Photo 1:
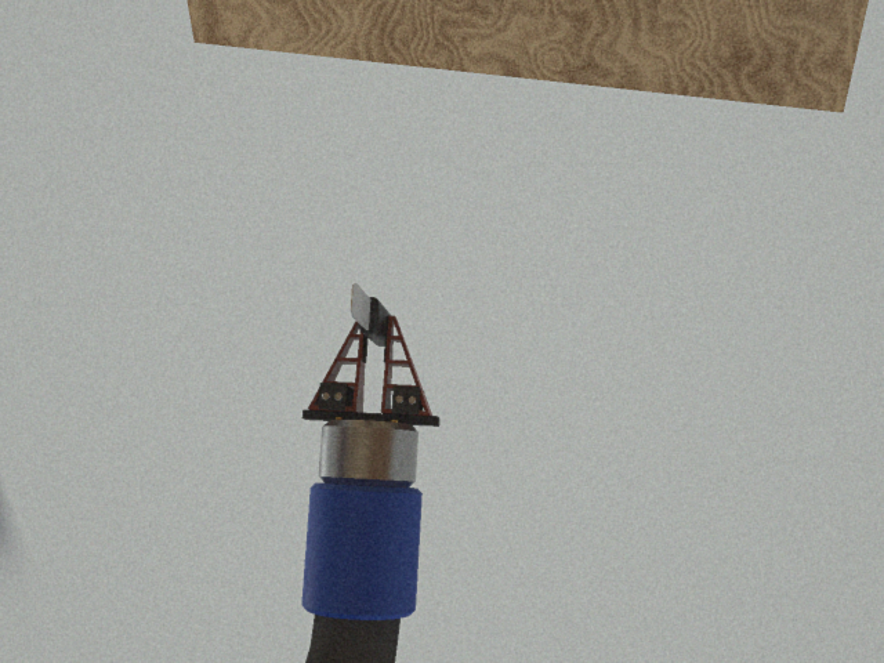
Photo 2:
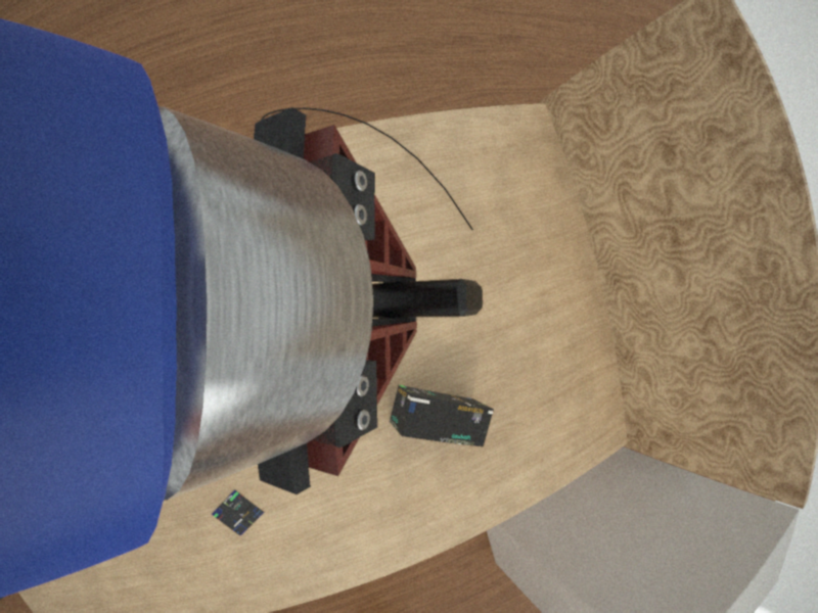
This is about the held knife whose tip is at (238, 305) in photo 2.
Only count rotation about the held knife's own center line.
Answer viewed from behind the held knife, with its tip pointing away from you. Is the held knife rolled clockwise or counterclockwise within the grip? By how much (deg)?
0 deg

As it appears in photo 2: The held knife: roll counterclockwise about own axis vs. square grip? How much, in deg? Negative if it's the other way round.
0

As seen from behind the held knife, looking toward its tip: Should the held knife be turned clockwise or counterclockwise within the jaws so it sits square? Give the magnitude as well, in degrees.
0 deg

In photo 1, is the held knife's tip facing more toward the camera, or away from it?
toward
